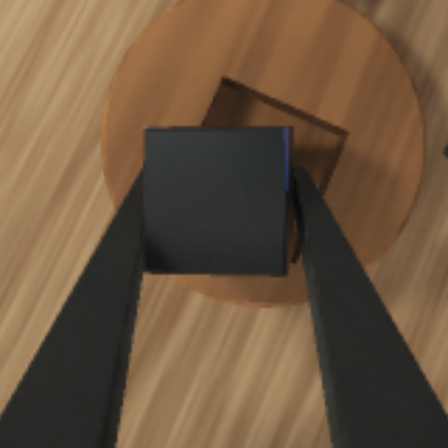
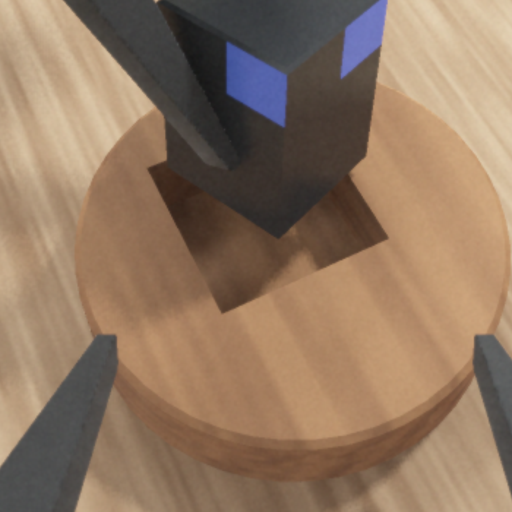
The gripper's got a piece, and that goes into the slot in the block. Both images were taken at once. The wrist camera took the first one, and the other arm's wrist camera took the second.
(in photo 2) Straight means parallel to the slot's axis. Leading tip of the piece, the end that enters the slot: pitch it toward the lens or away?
Away
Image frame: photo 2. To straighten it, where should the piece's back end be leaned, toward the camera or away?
It should be leaned toward the camera.
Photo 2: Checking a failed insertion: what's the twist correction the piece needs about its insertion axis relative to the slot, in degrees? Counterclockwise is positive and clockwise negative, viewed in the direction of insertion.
-24°
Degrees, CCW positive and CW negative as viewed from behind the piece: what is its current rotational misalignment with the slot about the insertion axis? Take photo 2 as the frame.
24°
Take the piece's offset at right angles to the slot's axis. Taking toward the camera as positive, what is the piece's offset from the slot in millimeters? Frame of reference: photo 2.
-5.3 mm
